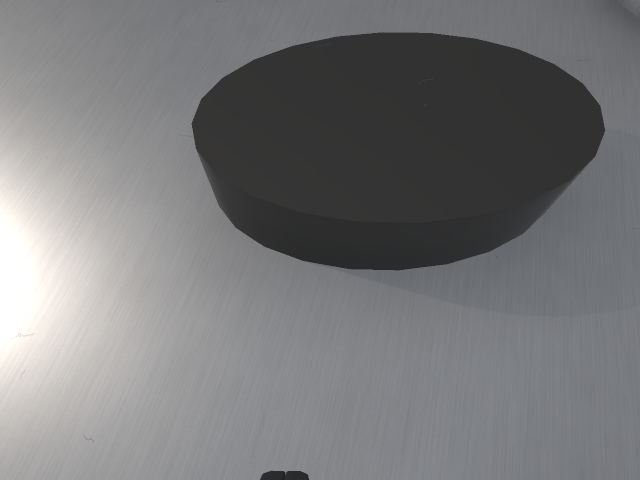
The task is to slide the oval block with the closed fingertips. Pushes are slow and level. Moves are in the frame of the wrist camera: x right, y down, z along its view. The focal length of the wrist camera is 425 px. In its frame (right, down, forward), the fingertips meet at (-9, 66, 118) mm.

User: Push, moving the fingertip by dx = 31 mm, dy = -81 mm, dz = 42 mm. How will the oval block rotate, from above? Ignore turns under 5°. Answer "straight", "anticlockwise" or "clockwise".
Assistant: straight
